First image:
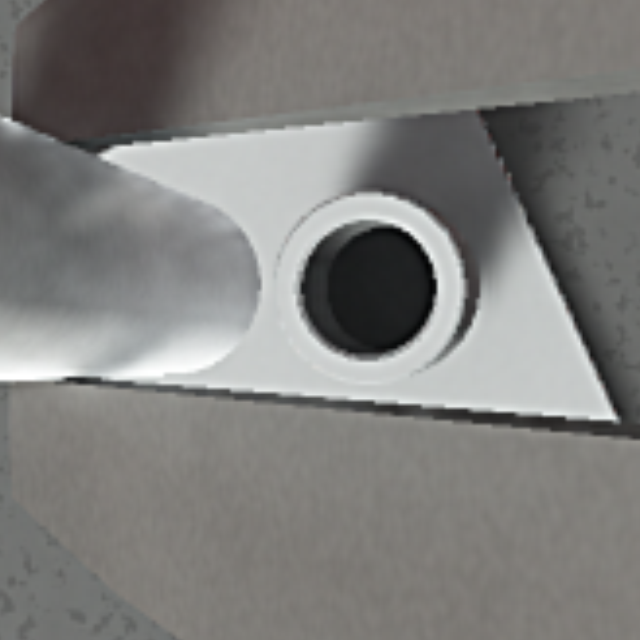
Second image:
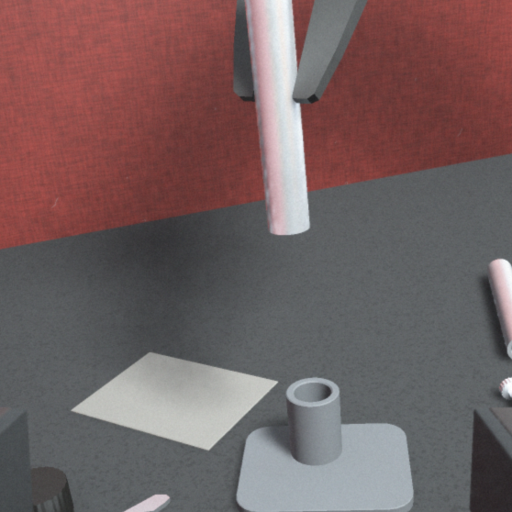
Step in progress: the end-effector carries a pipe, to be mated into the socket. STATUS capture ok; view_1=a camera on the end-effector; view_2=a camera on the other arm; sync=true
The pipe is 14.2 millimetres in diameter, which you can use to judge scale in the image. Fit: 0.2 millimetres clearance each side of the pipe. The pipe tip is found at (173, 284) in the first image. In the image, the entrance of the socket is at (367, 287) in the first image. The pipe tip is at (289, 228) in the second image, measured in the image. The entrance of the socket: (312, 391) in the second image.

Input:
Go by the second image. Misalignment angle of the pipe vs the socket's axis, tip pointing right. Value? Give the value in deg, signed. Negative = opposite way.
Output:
+1
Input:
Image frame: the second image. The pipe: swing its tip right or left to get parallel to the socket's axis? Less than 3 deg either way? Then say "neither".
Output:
neither
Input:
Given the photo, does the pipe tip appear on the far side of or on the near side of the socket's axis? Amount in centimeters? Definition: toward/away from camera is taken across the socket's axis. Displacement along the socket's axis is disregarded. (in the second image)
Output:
near side, 0.75 cm
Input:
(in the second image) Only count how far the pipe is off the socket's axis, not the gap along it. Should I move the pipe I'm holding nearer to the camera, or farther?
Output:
I should move it farther.
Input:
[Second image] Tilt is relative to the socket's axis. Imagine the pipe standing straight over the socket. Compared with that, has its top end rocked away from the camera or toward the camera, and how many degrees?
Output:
Away from the camera, 2 degrees.
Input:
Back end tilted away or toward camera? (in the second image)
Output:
away
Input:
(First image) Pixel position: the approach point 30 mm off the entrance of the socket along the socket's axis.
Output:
(336, 287)
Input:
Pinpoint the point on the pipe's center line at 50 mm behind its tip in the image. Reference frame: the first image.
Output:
(37, 260)
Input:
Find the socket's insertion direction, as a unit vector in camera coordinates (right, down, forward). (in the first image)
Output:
[0.22, -0.03, 0.97]
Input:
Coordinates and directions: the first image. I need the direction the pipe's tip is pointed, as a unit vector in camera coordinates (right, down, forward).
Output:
[0.21, 0.00, 0.98]
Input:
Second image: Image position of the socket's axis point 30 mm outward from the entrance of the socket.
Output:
(307, 322)
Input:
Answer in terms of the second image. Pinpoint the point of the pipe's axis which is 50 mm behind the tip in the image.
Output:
(275, 76)
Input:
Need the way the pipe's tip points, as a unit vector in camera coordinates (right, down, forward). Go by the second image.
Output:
[0.09, 0.90, 0.42]
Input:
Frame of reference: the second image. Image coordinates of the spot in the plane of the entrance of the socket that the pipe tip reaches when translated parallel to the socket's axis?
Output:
(302, 402)
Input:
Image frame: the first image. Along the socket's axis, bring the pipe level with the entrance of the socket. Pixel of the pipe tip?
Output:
(288, 285)
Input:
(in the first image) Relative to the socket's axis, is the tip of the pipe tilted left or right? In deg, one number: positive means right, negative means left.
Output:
-1
